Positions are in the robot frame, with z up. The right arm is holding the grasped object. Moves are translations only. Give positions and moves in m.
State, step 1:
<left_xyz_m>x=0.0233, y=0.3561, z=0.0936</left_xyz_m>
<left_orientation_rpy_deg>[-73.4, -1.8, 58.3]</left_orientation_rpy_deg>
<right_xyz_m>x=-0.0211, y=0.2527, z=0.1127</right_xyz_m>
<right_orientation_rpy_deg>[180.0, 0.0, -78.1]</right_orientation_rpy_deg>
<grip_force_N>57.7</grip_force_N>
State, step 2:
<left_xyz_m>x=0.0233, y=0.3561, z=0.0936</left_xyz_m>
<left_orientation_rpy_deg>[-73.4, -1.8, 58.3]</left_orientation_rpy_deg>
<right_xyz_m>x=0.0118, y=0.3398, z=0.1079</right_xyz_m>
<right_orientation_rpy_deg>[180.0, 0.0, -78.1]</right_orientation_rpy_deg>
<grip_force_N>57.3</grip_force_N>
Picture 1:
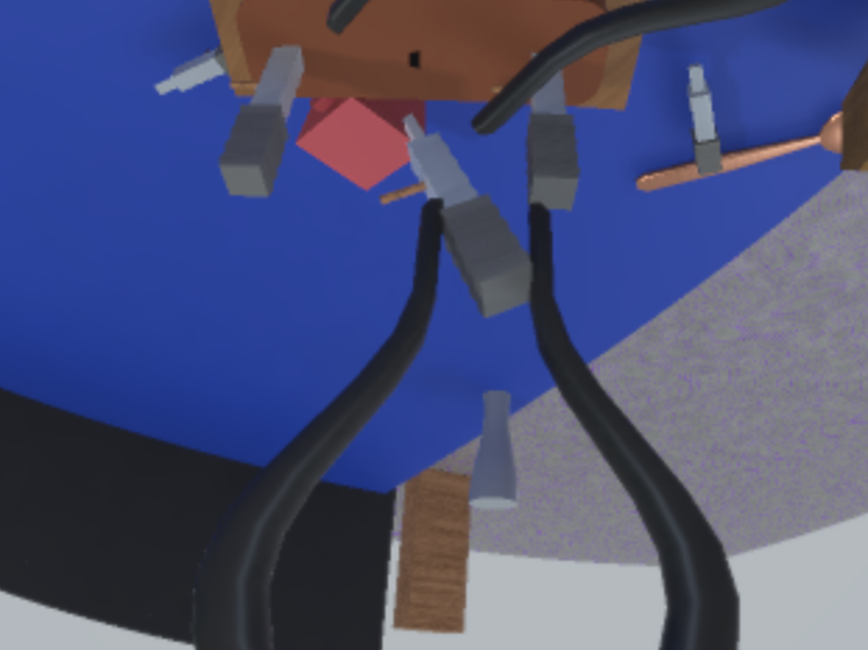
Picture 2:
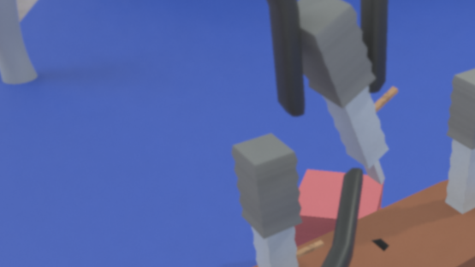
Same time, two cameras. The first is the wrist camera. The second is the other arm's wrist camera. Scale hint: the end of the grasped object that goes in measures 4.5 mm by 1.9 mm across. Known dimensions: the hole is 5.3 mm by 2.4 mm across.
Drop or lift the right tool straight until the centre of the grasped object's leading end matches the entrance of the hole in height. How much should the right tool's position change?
x=0.0000, y=0.0000, z=-0.0198
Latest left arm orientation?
[-73.4, -1.8, 58.3]
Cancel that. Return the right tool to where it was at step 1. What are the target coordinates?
x=-0.0211, y=0.2527, z=0.1127
